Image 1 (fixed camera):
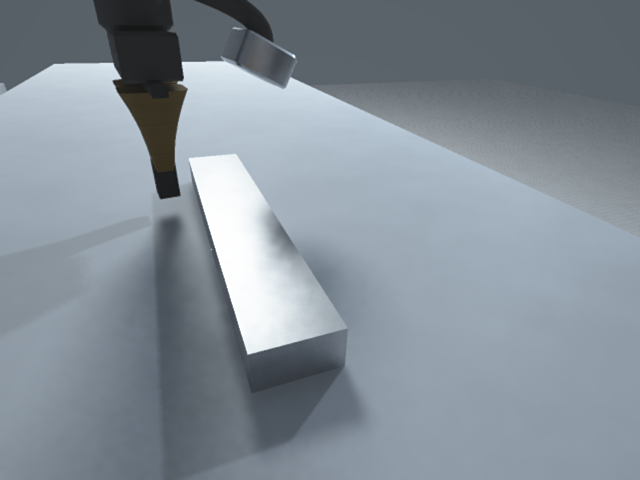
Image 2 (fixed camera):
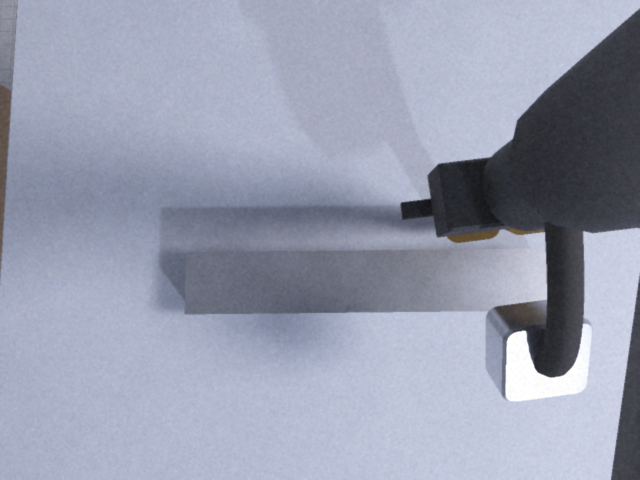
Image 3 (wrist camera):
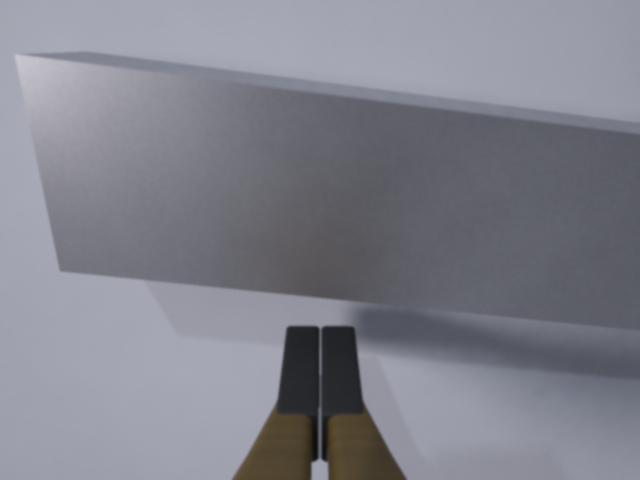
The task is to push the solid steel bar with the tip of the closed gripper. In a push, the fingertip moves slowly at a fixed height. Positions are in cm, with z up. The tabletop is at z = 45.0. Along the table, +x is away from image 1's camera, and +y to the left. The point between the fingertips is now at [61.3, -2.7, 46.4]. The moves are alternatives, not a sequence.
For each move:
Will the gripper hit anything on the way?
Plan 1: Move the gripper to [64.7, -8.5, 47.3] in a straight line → Yes
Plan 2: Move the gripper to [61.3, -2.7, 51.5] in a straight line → No
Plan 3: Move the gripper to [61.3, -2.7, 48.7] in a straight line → No
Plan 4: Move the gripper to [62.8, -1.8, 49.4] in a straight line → No
